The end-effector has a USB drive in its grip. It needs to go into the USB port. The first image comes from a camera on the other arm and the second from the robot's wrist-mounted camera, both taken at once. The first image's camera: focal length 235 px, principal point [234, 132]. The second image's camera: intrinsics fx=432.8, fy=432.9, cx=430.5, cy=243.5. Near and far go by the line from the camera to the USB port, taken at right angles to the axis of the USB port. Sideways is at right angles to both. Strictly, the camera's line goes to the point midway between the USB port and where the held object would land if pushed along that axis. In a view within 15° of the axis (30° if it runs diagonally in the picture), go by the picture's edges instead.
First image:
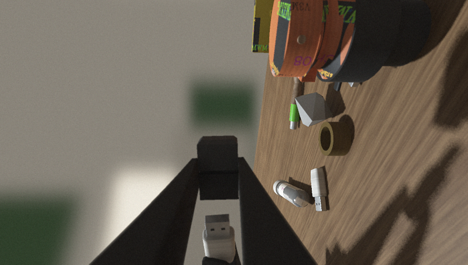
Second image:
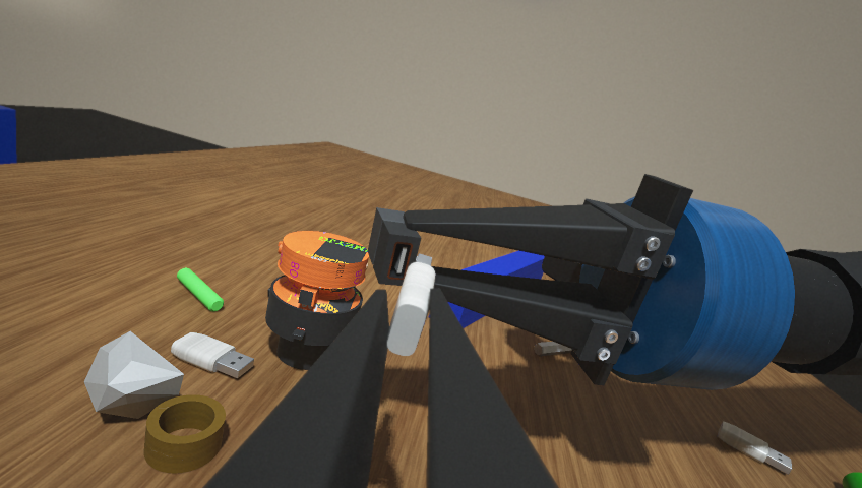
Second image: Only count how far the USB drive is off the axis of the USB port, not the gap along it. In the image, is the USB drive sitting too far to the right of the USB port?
Yes
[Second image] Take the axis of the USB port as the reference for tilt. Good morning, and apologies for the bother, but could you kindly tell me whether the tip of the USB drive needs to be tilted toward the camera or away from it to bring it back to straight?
Toward
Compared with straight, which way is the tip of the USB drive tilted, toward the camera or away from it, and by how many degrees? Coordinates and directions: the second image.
Away from the camera, 12°
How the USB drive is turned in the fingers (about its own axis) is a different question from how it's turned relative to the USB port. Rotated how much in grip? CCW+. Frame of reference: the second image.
-18°
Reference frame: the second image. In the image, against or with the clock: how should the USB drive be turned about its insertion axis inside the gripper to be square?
against the clock
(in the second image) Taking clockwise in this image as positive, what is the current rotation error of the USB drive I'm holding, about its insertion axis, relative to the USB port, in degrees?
+3°
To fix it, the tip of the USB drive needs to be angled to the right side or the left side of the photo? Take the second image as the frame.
It needs to be angled to the left side.
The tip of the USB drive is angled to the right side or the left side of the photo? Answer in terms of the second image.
It is angled to the right side.
